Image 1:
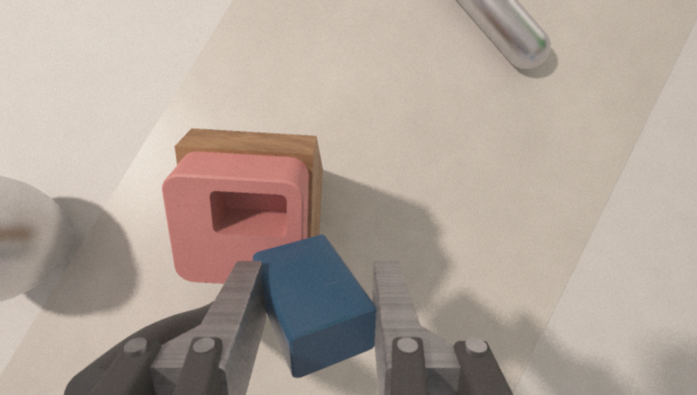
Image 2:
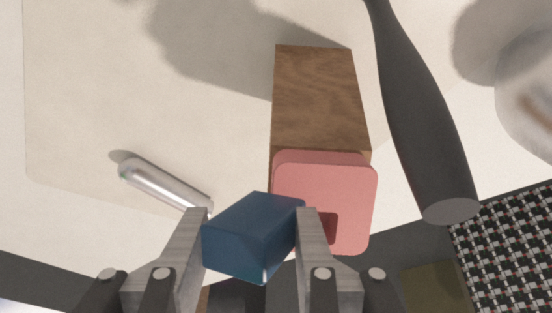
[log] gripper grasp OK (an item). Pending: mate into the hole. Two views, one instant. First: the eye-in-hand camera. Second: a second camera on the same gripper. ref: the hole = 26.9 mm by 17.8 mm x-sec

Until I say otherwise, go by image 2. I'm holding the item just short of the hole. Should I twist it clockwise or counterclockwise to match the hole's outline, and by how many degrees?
Clockwise, 4 degrees.
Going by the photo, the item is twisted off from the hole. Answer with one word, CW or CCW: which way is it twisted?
CCW
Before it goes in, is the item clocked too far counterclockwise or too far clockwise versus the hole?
counterclockwise
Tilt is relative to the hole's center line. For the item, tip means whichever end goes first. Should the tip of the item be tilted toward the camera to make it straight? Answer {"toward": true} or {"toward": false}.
{"toward": true}
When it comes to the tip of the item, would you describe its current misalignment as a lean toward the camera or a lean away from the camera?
Away
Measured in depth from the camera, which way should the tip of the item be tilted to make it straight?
Toward the camera
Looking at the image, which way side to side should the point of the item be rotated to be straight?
Left
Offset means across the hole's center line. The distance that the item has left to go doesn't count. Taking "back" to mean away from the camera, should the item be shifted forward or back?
back
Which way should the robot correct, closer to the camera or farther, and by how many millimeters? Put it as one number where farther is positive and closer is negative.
+15.1 mm
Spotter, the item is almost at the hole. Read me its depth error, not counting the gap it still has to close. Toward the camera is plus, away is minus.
+15.1 mm
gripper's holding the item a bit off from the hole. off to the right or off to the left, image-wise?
to the left
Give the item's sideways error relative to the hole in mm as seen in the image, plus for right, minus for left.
-13.5 mm
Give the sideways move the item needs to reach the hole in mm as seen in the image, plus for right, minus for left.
+13.5 mm
